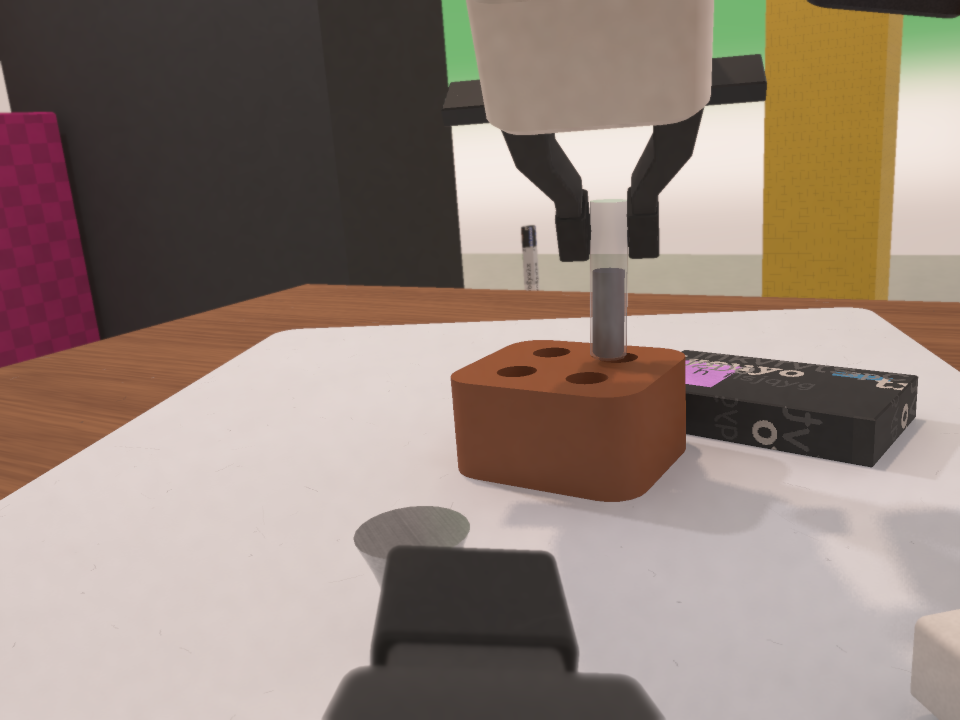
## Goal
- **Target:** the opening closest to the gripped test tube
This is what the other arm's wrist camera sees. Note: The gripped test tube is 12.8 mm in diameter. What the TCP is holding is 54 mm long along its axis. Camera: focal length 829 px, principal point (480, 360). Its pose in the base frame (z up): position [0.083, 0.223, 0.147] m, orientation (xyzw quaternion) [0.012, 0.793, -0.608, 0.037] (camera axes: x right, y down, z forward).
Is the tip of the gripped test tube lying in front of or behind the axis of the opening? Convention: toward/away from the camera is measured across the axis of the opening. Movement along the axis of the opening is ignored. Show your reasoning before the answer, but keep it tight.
Bottom at (608, 356), opening at (618, 357)
Gap along the axis ≈ 2.1 mm
Pushed straight in, it lands at (608, 362)
Its miss has a component of 4.2 px toward the viewer
Scale that way ≈ 0.75 px/mm
Offset = 4.2 / 0.75 = 5.6 mm
Final answer: in front
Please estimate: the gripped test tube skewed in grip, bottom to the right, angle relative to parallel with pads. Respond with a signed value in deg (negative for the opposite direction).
-2
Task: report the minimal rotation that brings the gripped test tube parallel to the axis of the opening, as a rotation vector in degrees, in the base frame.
[1, 2, 0]
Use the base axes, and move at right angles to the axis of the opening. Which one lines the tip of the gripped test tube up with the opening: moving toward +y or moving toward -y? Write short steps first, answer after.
Move to the right ≈ 3.5 mm, along [-0.99, 0.12, 0.00]
Move away from the viewer ≈ 5.6 mm, along [-0.12, -0.99, 0.00]
y: 3.5 × 0.12 + 5.6 × -0.99 = -5.1 mm
Final answer: -y
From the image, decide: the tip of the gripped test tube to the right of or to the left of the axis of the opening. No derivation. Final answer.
left
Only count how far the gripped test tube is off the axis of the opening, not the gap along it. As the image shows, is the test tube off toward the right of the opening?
No
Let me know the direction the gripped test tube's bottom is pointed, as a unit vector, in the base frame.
[0.04, -0.01, -1.00]
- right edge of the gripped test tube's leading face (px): (624, 356)
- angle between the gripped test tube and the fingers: 30 degrees
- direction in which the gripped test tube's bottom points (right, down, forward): [0.04, 0.96, 0.27]
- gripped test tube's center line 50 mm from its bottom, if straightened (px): (603, 212)
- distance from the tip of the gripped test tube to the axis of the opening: 6.6 mm
